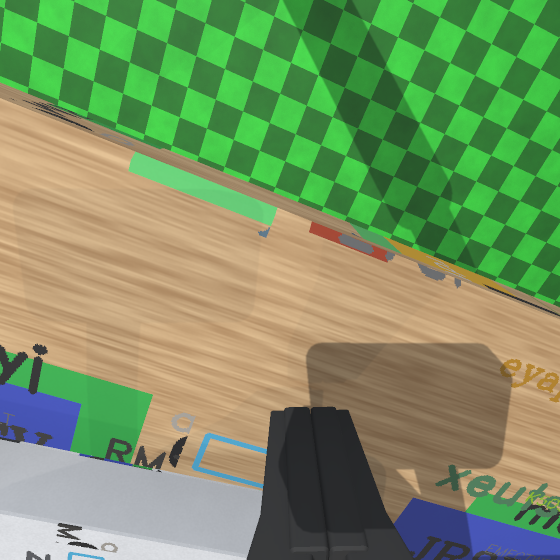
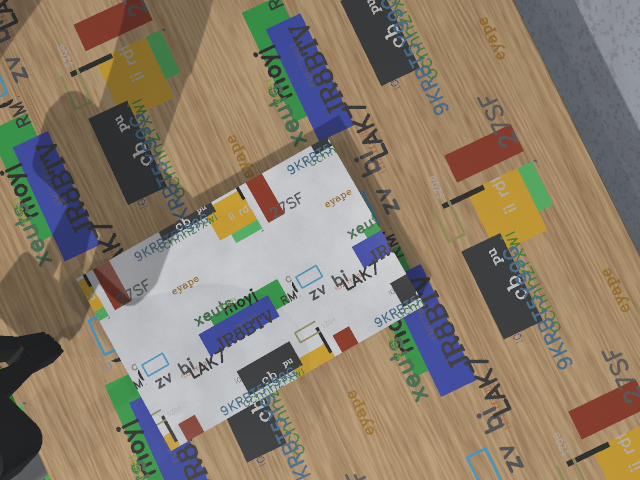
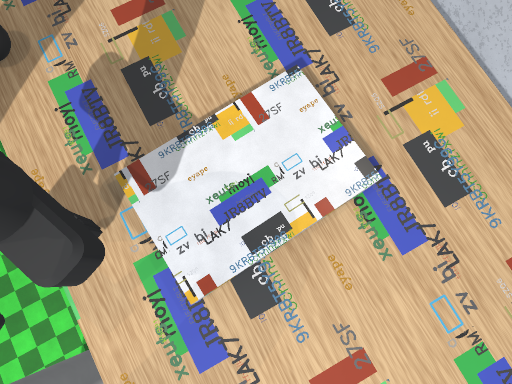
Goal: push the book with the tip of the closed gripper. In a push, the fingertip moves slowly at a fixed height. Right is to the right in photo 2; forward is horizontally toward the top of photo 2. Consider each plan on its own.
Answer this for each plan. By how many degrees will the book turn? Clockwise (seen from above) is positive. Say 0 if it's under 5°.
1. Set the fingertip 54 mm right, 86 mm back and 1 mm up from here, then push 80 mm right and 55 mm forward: -13
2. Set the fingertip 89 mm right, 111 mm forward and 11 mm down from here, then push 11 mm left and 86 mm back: -28
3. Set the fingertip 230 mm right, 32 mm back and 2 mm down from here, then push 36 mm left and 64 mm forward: -15
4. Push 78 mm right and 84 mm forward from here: 22
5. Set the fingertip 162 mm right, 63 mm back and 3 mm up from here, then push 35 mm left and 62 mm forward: 20
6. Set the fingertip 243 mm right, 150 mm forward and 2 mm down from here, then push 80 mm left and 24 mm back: -22
